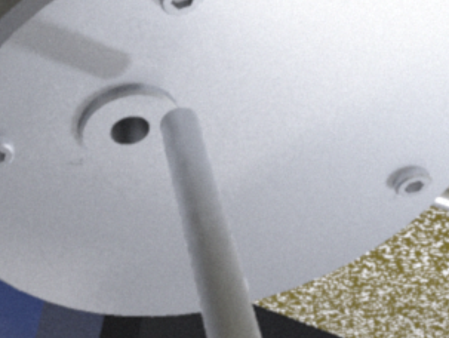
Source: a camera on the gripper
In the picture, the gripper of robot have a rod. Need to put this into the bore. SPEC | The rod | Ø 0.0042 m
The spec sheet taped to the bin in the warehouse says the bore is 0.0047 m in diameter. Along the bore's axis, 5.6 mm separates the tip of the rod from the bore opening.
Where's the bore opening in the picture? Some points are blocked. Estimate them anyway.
(129, 130)

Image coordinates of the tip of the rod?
(179, 124)

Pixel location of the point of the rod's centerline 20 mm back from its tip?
(210, 245)

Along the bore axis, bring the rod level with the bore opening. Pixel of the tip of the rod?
(169, 88)

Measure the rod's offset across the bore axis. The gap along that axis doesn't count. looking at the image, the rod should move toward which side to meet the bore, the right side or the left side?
the left side

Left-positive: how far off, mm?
-5 mm

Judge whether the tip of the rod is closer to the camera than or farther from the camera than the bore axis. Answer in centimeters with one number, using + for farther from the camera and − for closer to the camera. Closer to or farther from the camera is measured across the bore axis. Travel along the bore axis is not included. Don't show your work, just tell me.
-0.5

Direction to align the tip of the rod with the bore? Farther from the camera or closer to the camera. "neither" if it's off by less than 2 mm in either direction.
Farther

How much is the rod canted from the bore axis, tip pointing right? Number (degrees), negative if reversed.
1

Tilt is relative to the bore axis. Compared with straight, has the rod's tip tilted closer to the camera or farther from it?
Farther from the camera.

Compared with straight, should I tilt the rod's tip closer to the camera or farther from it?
Closer to the camera.
